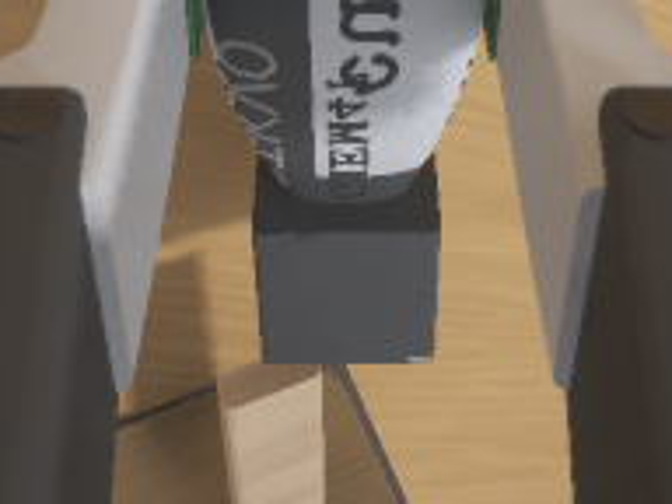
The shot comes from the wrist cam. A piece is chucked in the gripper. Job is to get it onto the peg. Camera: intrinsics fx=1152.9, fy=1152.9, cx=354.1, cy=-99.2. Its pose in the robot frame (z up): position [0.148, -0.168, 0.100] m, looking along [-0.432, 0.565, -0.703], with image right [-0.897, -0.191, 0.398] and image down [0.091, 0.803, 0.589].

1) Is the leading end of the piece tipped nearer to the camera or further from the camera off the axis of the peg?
Nearer

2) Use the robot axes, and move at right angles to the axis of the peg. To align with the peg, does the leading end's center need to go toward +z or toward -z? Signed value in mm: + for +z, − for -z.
0.4

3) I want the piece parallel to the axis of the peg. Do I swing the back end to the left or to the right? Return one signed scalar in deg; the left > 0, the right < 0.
-1

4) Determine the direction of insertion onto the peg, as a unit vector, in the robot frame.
[-0.19, 0.98, 0.00]

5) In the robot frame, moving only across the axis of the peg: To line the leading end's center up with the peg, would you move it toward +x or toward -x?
+x

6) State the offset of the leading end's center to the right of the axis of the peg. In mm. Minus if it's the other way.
10.2

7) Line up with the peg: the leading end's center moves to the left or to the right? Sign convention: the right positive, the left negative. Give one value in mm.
-10.2

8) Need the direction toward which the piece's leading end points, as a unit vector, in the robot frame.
[-0.17, 0.98, 0.11]

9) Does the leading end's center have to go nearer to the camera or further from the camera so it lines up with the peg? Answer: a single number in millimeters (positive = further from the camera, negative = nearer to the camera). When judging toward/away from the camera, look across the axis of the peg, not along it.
-4.3

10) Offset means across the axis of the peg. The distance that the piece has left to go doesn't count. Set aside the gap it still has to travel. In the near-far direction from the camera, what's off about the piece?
It's too far from the camera.

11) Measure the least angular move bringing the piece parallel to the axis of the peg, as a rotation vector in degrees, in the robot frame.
[-6, -1, 1]

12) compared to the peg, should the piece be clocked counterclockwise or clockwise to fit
counterclockwise

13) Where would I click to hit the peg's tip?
(270, 374)

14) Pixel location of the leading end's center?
(348, 320)

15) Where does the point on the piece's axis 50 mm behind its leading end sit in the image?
(343, 21)

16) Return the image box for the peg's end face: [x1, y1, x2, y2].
[213, 338, 326, 413]

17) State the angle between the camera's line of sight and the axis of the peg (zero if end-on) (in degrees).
28°

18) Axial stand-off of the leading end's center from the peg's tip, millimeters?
5.1 mm

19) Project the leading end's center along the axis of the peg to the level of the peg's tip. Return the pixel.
(347, 341)

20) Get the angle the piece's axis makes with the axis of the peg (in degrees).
6°
